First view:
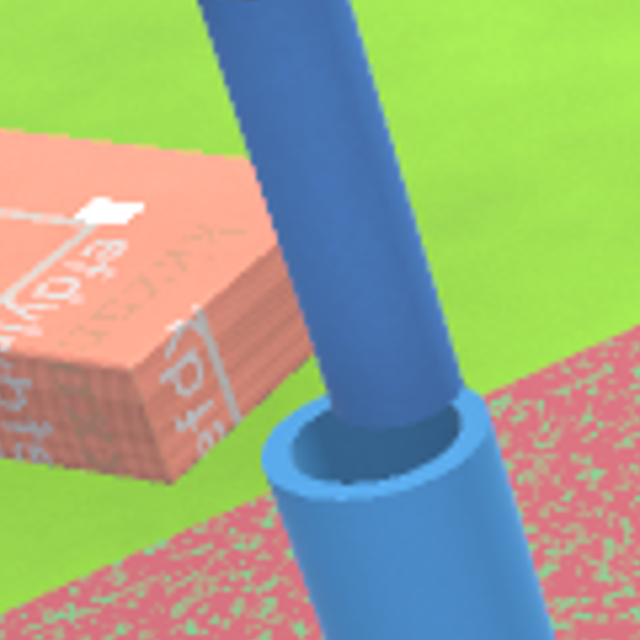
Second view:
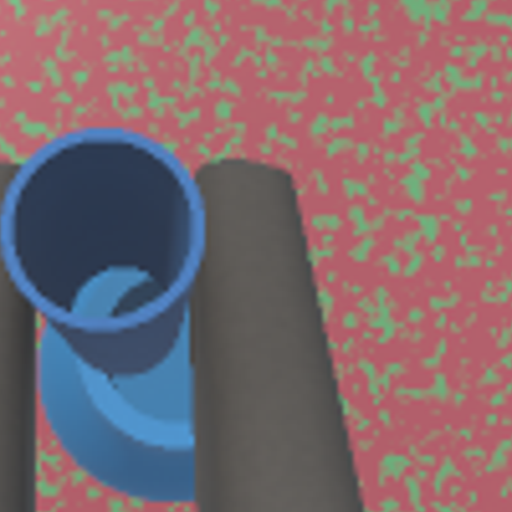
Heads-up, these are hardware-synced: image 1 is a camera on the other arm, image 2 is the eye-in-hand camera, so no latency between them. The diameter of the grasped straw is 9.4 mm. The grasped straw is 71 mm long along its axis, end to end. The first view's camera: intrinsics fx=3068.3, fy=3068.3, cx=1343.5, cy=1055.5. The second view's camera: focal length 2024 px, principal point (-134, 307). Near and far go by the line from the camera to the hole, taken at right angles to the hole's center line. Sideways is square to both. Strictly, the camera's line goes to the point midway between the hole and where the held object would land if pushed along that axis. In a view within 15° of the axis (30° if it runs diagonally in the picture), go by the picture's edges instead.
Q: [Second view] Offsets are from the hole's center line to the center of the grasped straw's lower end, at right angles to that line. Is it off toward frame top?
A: Yes
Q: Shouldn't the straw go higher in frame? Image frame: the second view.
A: No
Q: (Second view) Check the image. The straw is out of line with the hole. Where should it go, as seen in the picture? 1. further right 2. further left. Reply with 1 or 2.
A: 1
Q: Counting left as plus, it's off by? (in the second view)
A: 4.3 mm
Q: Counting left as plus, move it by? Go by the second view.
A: -4.3 mm
